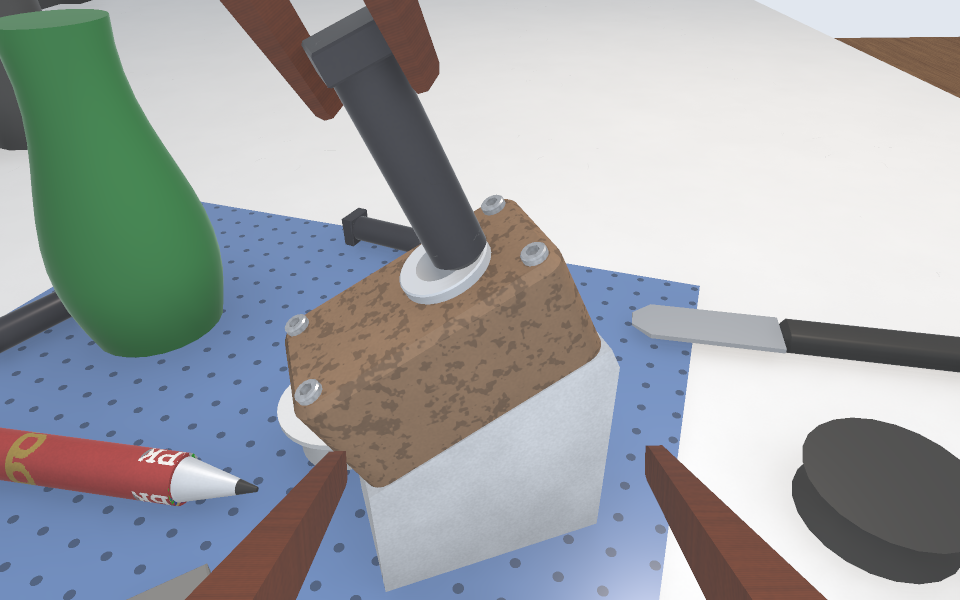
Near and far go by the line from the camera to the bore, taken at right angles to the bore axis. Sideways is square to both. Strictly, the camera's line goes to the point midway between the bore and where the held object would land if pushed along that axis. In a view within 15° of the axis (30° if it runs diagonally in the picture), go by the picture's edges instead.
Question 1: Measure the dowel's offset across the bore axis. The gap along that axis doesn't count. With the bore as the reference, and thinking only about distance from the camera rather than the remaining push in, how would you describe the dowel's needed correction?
Further from the camera
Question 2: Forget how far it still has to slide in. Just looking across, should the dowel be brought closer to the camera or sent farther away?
farther away
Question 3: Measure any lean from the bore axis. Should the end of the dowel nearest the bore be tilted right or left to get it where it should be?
right
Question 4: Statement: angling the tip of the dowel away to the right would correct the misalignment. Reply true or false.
true
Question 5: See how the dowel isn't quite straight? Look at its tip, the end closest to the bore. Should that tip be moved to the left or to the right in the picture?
Right
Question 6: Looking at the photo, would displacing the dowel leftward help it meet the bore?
Yes
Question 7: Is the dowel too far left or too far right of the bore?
right
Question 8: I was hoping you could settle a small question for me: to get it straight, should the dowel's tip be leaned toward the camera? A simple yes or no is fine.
No
